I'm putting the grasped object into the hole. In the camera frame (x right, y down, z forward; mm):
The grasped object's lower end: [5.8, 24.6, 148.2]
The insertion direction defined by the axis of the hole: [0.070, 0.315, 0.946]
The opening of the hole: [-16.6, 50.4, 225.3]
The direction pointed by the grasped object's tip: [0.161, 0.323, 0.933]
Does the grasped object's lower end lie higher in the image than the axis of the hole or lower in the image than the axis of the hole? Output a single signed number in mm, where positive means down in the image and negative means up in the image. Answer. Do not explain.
-0.1
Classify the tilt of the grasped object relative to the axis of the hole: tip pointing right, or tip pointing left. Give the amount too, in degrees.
Right, 5°
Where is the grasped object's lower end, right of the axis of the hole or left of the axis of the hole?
Right
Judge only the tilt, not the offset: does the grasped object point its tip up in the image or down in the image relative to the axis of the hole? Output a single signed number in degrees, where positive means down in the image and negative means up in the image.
1
